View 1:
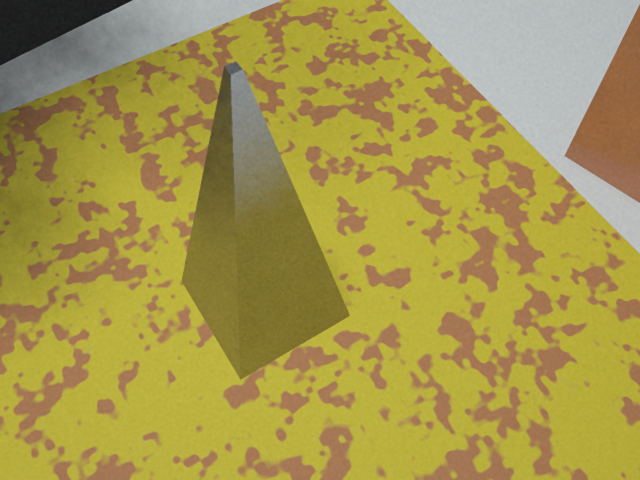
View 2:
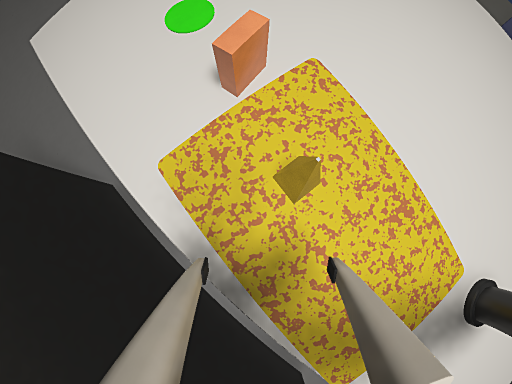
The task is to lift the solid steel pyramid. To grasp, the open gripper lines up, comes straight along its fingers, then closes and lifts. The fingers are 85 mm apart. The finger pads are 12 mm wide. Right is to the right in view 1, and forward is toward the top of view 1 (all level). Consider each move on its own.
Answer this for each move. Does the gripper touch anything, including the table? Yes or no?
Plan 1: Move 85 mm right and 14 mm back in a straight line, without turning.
No
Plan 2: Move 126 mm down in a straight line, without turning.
No
